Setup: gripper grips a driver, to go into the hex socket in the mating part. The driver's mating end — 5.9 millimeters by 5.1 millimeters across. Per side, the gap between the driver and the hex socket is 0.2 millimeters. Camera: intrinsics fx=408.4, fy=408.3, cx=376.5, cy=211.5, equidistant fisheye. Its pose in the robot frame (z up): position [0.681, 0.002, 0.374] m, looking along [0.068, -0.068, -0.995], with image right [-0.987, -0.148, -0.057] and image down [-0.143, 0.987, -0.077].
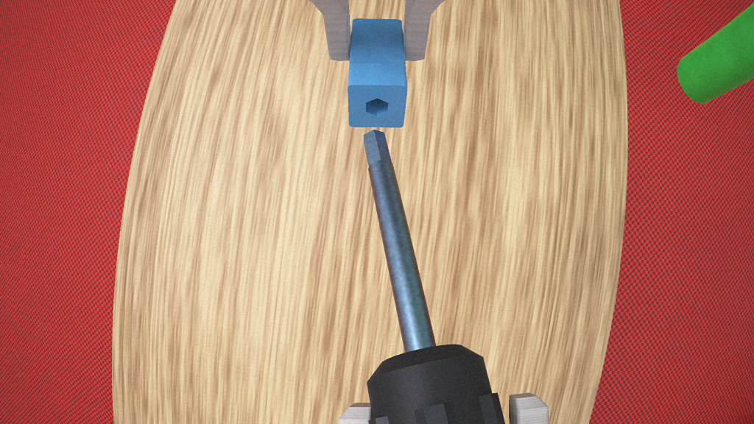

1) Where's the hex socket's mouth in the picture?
(376, 107)
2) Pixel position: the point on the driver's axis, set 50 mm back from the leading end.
(418, 337)
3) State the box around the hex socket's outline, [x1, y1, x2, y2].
[365, 98, 388, 115]
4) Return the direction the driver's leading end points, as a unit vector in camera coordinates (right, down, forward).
[-0.17, -0.83, 0.53]
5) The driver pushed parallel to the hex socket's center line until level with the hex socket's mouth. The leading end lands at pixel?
(373, 119)
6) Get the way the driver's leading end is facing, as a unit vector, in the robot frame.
[0.32, -0.83, -0.45]
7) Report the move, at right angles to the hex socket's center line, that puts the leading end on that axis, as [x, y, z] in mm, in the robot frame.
[-0.7, -2.1, 4.0]
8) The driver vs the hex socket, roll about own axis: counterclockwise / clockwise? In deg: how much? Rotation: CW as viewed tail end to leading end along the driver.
Counterclockwise, 1 degree
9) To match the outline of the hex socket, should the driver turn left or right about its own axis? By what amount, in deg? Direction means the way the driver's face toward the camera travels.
Right, 1 degree
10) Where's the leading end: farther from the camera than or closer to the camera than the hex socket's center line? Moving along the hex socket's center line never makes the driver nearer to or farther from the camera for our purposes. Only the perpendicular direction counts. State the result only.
Farther
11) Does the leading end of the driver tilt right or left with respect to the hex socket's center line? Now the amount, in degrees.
Left, 9 degrees
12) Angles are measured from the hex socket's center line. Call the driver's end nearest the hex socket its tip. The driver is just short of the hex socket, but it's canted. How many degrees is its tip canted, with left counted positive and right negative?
+9°
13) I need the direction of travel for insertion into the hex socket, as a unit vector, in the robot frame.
[0.16, -0.89, -0.43]
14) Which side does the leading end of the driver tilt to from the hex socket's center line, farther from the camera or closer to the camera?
Farther
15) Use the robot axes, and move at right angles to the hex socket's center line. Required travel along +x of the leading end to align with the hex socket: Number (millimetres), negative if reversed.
-1
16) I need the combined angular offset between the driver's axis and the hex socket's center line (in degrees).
10 degrees
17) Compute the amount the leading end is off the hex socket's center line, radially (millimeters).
5 mm
